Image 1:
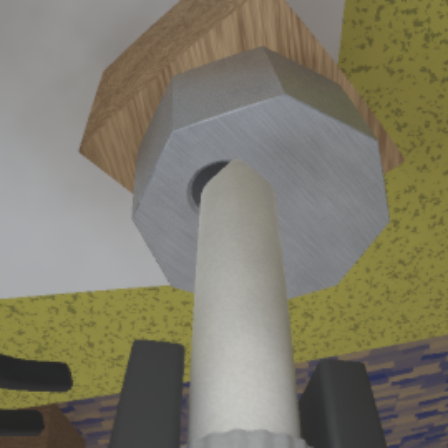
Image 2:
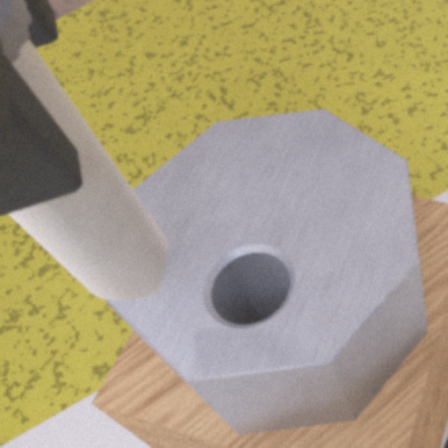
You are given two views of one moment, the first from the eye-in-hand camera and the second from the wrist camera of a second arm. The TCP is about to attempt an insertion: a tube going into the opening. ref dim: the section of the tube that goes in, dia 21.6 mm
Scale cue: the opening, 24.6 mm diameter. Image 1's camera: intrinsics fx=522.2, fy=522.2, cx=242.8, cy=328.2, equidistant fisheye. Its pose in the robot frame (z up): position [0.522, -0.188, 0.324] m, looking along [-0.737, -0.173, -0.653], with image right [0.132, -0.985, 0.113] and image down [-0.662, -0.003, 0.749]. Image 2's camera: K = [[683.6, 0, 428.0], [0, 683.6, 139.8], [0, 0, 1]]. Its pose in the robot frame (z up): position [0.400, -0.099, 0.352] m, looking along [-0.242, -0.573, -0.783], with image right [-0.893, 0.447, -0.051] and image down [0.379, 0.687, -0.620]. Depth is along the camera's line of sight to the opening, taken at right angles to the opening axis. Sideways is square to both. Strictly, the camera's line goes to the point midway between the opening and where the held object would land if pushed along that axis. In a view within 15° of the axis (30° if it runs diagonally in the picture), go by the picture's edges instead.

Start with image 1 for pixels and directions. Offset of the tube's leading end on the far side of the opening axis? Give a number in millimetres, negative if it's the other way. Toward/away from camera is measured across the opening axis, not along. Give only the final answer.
-22.7

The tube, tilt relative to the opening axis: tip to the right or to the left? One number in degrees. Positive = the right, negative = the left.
+5

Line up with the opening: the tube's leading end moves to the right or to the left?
Left

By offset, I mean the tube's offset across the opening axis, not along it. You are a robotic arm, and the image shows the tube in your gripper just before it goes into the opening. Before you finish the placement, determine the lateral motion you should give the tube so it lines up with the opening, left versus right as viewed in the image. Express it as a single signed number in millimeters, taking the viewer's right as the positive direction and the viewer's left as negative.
-5.8 mm
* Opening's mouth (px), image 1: (224, 192)
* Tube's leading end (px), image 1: (237, 166)
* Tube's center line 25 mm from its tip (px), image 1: (238, 212)
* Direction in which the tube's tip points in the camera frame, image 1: [-0.02, -0.76, 0.65]
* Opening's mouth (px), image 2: (249, 284)
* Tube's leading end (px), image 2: (150, 289)
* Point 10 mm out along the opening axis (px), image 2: (240, 269)
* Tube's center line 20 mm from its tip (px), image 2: (124, 258)
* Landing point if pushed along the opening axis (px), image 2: (174, 318)
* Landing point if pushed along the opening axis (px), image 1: (231, 137)
